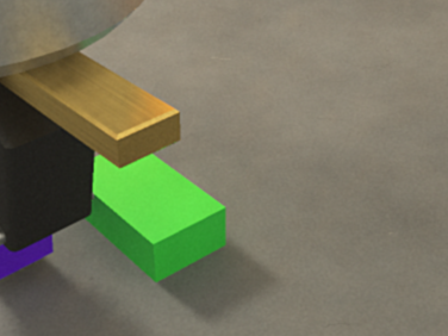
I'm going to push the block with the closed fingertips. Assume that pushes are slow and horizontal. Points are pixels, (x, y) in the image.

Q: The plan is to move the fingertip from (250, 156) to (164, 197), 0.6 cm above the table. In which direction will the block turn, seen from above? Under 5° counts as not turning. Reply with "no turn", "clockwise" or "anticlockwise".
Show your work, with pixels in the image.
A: In the image, it goes mostly left.
The center of mass is at (144, 206).
The push's line passes through the center of mass.
Pushing left, through the center of mass, slides it with almost no turn.
Answer: no turn
